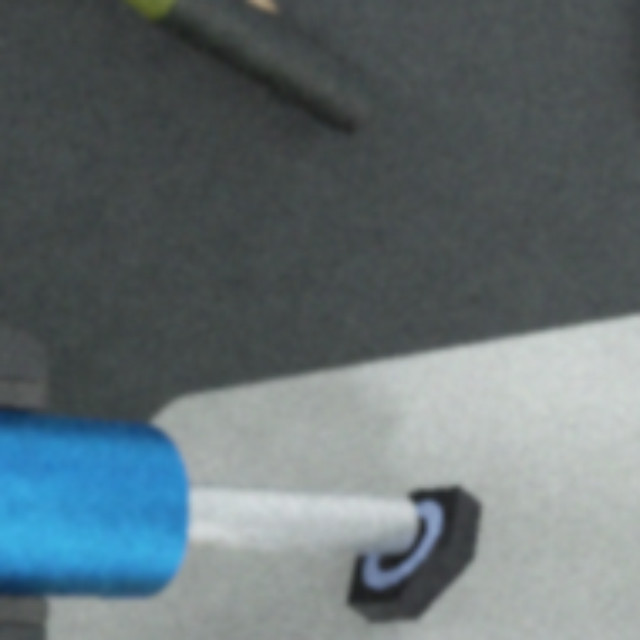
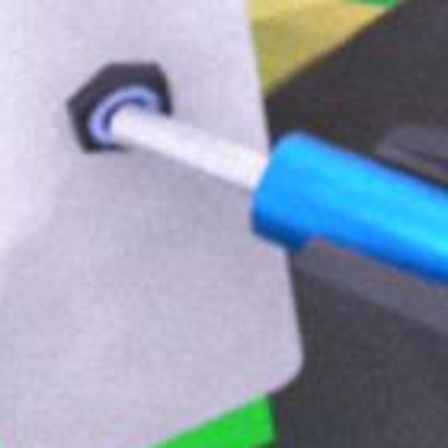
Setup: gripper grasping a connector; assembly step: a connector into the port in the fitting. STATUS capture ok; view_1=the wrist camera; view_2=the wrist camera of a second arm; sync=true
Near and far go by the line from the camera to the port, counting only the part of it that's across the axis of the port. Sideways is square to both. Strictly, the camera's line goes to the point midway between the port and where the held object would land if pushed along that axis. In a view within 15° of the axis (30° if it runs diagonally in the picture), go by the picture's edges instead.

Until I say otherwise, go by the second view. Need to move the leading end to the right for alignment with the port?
Yes

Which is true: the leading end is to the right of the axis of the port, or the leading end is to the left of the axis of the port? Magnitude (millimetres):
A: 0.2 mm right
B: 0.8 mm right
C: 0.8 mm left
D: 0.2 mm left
C

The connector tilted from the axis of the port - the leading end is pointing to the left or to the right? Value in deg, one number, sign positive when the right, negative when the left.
-33

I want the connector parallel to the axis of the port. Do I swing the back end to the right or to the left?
Left

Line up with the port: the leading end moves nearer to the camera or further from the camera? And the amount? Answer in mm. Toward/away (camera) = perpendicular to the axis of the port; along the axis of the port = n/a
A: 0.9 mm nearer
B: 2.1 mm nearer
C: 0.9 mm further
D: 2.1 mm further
C

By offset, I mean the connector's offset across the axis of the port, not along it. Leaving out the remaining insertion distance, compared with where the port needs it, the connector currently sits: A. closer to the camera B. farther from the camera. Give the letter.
A

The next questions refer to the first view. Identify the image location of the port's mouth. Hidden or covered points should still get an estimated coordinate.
(402, 544)

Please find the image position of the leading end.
(405, 525)

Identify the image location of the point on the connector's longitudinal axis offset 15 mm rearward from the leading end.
(192, 514)

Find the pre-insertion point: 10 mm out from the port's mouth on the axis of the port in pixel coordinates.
(286, 454)

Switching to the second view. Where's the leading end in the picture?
(118, 120)

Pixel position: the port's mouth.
(125, 115)

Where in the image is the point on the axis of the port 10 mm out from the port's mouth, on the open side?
(167, 188)

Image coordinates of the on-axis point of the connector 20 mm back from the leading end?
(299, 193)

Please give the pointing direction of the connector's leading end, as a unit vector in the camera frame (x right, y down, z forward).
[-0.87, -0.33, 0.37]

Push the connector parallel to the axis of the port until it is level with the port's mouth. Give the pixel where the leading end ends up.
(114, 114)

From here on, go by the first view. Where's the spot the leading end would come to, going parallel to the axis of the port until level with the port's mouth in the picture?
(415, 533)

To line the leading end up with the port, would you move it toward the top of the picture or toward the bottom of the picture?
Down

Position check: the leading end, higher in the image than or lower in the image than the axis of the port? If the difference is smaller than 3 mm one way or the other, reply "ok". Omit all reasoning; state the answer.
ok
